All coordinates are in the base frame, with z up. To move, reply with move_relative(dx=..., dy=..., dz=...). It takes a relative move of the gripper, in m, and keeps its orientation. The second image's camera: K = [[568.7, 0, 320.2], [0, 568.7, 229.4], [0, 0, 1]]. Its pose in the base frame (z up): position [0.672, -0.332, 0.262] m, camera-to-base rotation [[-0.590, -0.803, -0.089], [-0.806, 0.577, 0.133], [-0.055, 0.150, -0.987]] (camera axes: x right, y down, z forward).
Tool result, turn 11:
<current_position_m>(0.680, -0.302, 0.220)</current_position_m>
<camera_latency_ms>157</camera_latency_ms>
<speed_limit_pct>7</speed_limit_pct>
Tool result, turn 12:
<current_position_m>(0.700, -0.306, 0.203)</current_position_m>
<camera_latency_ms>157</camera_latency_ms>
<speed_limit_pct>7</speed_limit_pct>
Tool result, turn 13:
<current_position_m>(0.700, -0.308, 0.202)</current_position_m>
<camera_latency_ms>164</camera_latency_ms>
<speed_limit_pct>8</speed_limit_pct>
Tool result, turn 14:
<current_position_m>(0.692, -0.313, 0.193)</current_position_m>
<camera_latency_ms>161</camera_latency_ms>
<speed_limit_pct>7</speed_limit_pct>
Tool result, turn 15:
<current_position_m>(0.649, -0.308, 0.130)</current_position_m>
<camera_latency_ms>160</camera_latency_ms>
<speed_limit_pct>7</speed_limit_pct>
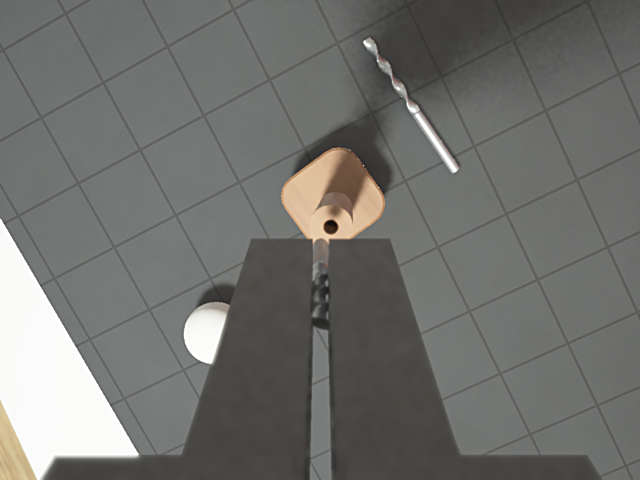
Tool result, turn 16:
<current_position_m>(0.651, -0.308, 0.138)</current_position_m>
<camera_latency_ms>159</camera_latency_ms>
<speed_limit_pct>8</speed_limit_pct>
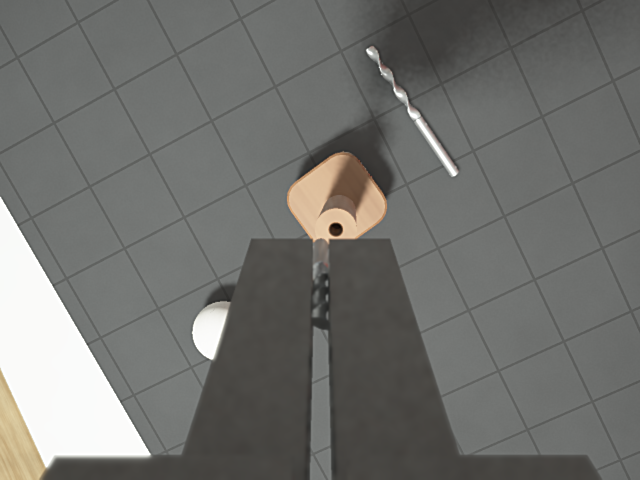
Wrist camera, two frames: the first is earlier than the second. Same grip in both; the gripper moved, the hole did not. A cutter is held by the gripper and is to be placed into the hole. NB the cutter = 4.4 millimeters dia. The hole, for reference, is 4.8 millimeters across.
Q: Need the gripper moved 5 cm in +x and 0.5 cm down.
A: move_relative(dx=0.050, dy=0.000, dz=-0.005)
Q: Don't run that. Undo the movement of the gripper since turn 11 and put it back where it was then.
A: move_relative(dx=0.029, dy=0.006, dz=0.082)
